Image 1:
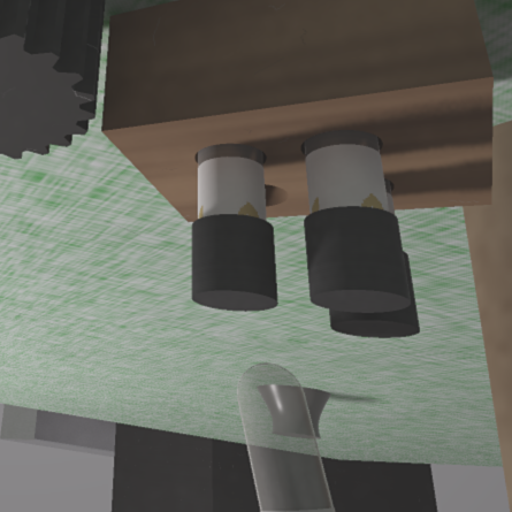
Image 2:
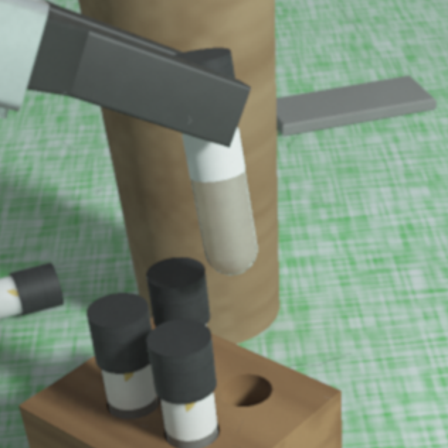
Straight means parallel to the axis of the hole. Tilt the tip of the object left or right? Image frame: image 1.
Right
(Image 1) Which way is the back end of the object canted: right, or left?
It's canted right.
